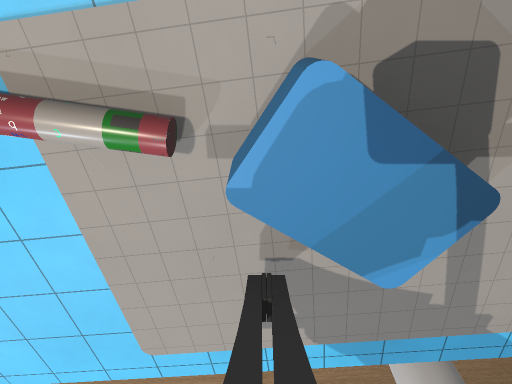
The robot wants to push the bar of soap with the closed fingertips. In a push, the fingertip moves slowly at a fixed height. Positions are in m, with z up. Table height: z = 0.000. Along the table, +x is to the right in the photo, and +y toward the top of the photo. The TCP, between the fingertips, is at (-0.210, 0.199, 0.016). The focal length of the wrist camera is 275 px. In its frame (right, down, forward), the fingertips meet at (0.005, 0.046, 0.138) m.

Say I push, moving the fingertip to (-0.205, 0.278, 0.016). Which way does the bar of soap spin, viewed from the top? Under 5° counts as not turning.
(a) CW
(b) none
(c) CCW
a

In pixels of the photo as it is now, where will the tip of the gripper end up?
(282, 129)

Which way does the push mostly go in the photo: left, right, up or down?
up

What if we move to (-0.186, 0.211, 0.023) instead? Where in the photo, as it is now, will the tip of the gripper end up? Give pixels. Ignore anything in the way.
(318, 277)
